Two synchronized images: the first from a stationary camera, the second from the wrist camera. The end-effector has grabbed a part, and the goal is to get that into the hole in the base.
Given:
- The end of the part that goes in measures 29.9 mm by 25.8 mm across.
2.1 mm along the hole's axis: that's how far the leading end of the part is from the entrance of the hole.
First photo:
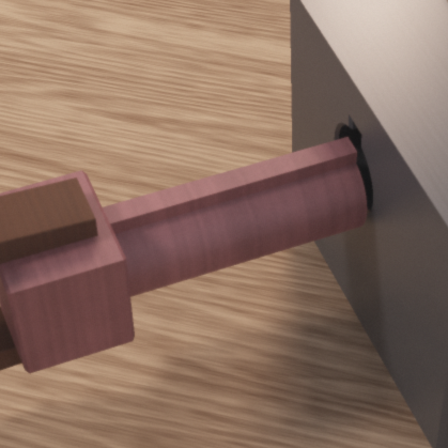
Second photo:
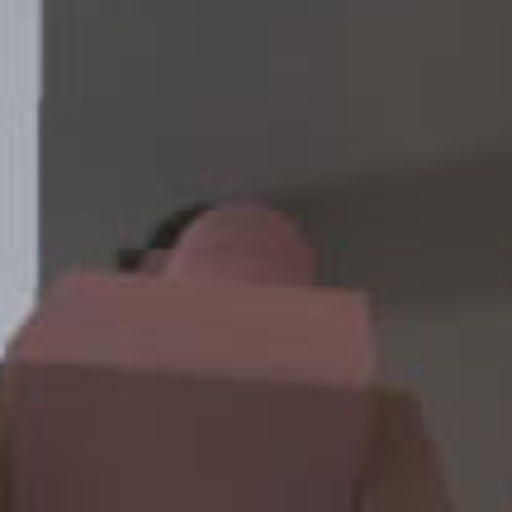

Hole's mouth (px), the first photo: (353,168)
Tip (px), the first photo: (348,185)
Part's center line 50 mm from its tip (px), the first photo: (193,231)
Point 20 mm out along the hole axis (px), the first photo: (291,188)
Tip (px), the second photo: (242,273)
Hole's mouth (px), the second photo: (216,277)
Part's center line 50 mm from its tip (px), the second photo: (222,358)
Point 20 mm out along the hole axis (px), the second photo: (212,307)
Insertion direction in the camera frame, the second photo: [-0.01, -0.34, 0.94]
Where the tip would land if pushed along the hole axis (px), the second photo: (243,271)
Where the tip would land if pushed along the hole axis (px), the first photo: (355,183)
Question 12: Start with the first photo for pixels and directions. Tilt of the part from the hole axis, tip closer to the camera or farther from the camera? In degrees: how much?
Farther, 2°
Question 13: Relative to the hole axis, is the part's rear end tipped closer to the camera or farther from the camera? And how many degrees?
Closer, 2°
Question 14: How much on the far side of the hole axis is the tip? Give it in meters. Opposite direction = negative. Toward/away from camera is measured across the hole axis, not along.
0.003
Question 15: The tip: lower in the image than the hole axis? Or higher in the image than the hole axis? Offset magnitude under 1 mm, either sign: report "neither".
Lower
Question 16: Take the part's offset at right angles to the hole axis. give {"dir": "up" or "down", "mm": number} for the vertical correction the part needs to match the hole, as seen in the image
{"dir": "up", "mm": 4}
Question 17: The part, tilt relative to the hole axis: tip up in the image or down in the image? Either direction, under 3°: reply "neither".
neither
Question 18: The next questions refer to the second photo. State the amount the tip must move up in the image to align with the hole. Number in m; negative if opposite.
-0.001
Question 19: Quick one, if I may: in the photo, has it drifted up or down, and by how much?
Up, 1 mm
